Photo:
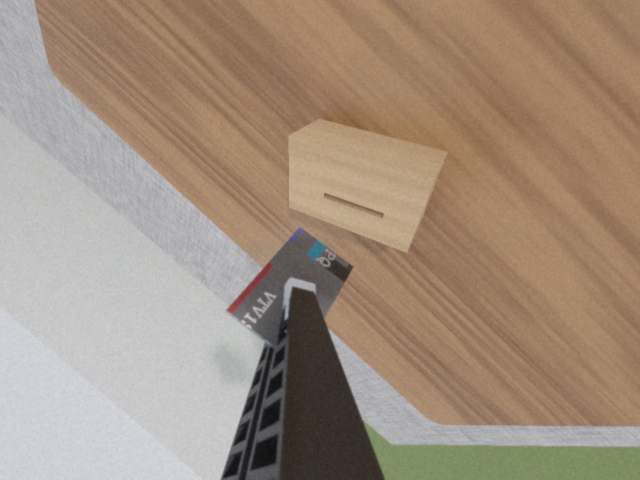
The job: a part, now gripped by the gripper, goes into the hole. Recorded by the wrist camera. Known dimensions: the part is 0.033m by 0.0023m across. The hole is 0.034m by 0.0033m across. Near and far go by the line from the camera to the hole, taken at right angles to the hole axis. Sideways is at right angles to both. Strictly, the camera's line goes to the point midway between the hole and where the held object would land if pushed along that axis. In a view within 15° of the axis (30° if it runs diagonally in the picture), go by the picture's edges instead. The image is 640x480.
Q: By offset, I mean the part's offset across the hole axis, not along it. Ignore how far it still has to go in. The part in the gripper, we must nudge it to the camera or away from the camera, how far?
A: To the camera, 12 mm.

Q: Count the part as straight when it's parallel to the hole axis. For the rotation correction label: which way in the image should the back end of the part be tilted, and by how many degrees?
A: Left, 2°

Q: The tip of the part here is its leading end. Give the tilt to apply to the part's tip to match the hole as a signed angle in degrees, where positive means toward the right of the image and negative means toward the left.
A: +2°

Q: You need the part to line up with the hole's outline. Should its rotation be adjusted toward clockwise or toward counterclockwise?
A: It should be adjusted toward counterclockwise.

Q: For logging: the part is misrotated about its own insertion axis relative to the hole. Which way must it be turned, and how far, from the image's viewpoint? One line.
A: counterclockwise 22 degrees
